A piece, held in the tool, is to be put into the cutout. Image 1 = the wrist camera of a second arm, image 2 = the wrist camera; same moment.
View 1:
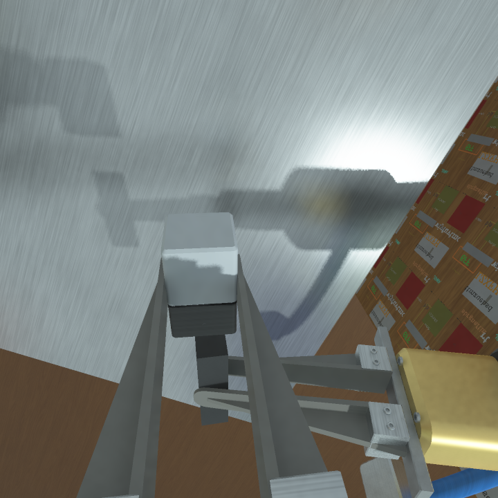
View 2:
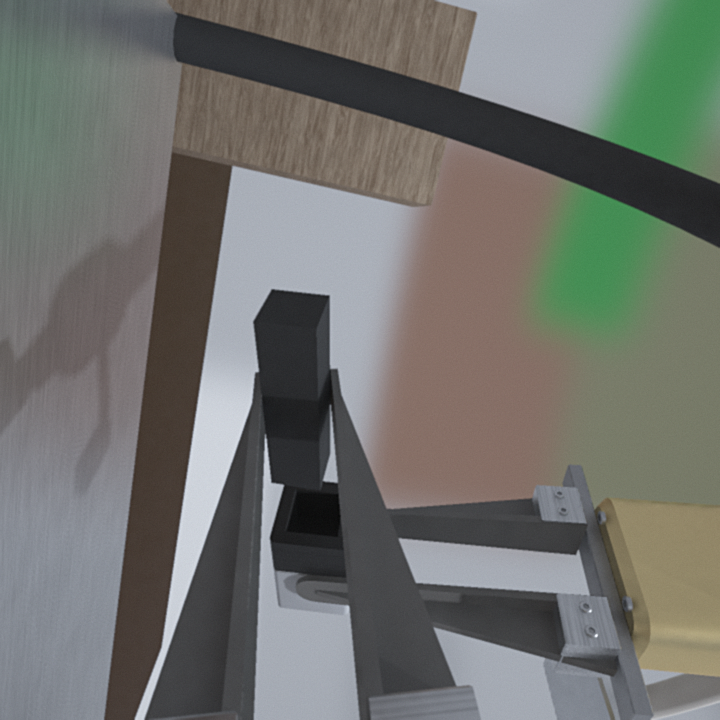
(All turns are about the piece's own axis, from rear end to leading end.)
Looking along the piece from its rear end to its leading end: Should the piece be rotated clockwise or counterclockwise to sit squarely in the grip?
Counterclockwise

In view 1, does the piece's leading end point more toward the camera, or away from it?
Toward
